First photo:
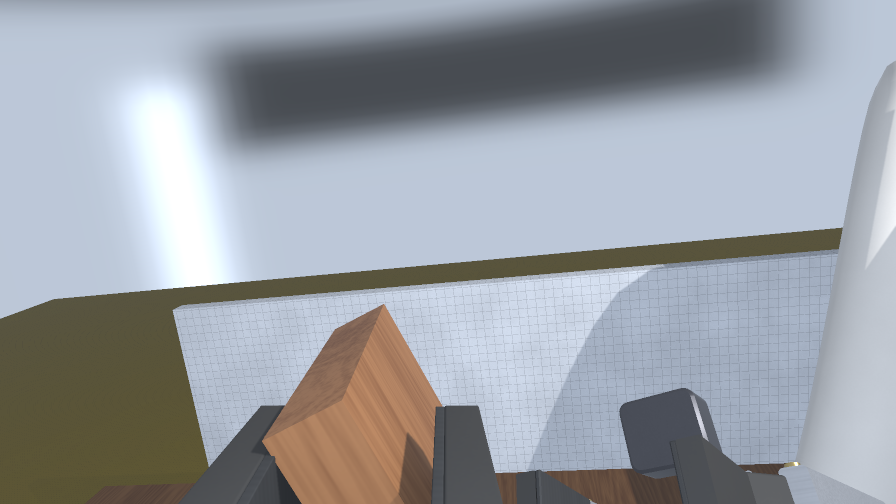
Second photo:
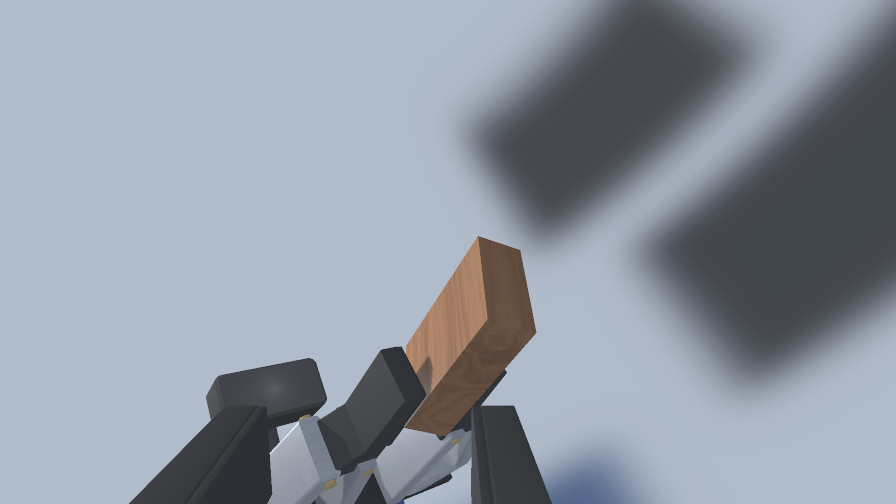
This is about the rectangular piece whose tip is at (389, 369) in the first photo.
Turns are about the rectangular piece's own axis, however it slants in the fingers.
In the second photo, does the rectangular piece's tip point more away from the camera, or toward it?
toward
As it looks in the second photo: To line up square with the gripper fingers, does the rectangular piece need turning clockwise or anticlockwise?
anticlockwise
